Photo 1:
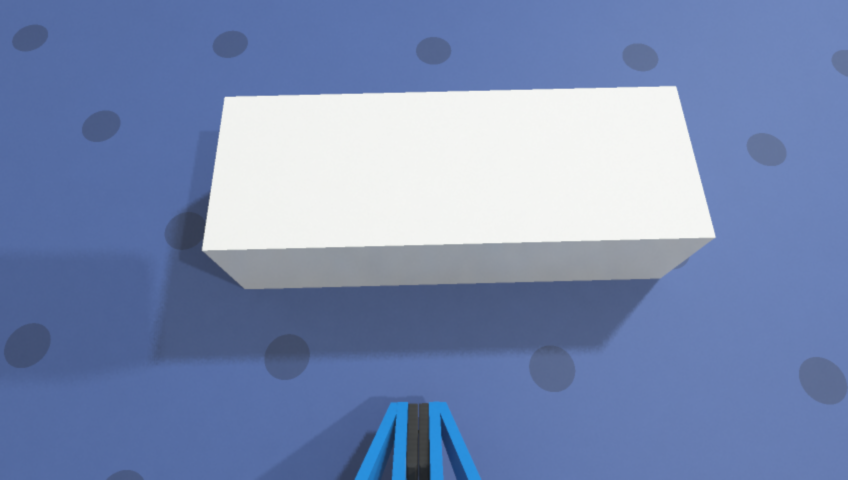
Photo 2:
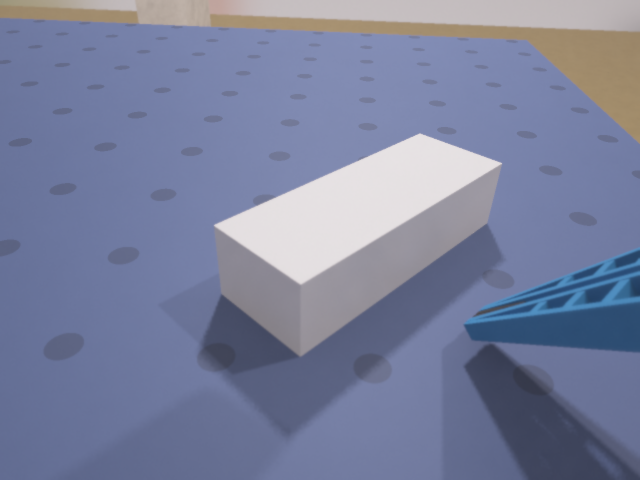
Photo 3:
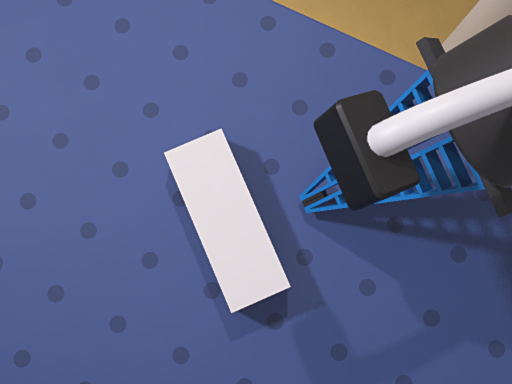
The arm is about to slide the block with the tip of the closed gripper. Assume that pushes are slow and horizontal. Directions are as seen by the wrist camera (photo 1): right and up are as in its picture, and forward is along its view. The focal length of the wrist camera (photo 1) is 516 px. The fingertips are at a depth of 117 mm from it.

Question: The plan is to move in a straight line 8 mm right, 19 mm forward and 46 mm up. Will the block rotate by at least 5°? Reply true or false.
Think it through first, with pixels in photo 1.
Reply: The push goes from (418, 411) to (451, 213).
In photo 1, it goes mostly up.
The center of mass is at (452, 191). Projected to the push's height, it's at (450, 204).
The push's line passes through the center of mass.
Pushing up, through the center of mass, slides it with almost no turn.
Answer: false
